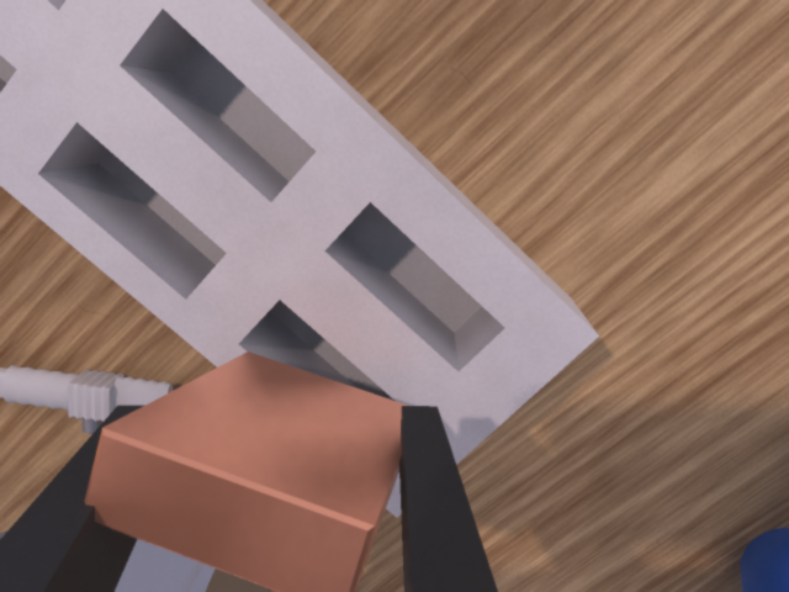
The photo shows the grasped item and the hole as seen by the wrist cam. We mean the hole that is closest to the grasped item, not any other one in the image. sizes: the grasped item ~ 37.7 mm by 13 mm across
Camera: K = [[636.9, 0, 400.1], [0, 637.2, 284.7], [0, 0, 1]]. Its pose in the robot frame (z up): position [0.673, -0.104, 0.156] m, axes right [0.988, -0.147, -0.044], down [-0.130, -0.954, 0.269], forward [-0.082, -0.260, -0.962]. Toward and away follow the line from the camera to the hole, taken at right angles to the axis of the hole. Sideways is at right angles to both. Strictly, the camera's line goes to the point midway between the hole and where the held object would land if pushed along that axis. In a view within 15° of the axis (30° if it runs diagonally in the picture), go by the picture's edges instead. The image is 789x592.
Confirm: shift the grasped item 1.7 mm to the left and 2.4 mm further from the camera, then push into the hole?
Not yet. That move goes the wrong way. Tilt the grasped item's tail end 9° to the right and 8° further from the camera, pivoting on its leading end. Turn it 27° clockwise, as seen from its tail end. Move the grasped item 1.7 mm to the left and 2.4 mm nearer to the camera. Then slide it straight in.
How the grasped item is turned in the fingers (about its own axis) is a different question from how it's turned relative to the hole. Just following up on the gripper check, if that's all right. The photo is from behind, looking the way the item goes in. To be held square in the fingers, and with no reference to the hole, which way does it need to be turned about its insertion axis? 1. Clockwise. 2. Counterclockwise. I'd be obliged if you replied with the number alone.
2
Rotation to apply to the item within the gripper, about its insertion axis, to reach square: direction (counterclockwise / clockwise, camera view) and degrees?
counterclockwise, 16°
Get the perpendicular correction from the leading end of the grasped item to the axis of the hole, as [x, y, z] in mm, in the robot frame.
[-0.3, 2.9, 0.0]
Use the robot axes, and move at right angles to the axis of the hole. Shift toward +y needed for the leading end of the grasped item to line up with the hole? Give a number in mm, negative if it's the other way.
2.9
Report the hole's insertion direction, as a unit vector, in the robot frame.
[0.00, 0.00, -1.00]
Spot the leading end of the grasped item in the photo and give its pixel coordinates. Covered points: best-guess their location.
(324, 408)
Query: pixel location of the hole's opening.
(326, 380)
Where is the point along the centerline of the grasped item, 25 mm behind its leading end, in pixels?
(286, 450)
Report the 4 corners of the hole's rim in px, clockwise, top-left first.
(279, 299), (412, 415), (369, 455), (238, 344)
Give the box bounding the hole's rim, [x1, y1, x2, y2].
[238, 299, 412, 455]
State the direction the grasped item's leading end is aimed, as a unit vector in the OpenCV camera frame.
[0.14, -0.09, 0.99]
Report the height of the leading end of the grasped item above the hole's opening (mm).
7.7 mm
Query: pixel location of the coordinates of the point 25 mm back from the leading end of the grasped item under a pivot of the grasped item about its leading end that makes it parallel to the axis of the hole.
(301, 474)
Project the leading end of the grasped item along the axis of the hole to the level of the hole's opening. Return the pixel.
(330, 392)
